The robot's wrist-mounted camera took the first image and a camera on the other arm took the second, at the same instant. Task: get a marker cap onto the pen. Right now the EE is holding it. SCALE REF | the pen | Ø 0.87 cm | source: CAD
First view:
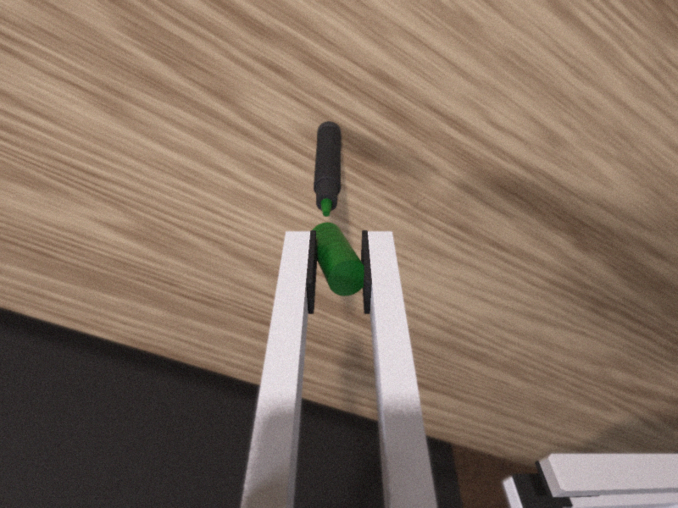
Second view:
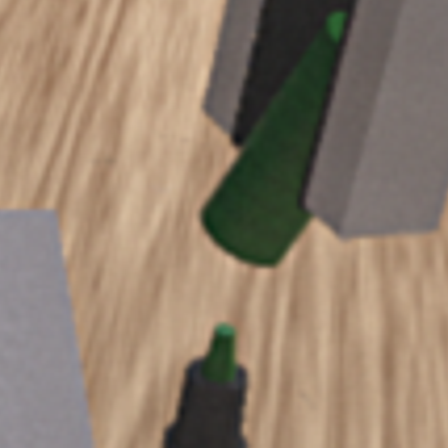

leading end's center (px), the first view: (325, 237)
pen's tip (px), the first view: (326, 213)
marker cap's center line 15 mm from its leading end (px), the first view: (336, 256)
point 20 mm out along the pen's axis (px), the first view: (324, 251)
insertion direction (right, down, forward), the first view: [0.00, -0.68, 0.73]
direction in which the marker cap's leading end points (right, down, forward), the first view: [-0.24, -0.43, 0.87]
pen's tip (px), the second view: (225, 328)
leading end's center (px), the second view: (240, 236)
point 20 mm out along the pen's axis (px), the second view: (250, 183)
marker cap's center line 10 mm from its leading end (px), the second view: (284, 173)
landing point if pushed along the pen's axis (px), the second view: (224, 329)
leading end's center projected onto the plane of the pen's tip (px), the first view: (326, 214)
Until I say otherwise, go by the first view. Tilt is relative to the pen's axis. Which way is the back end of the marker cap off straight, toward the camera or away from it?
Toward the camera, by 17°.
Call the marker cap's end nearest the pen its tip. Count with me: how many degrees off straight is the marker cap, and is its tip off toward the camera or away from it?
17 degrees, away from the camera.
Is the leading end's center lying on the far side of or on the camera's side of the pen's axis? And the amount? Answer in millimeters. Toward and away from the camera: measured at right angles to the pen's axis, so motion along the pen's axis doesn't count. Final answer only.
0.2 mm to the far side
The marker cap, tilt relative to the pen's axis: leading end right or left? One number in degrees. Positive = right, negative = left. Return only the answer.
-13
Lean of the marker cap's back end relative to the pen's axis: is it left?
no
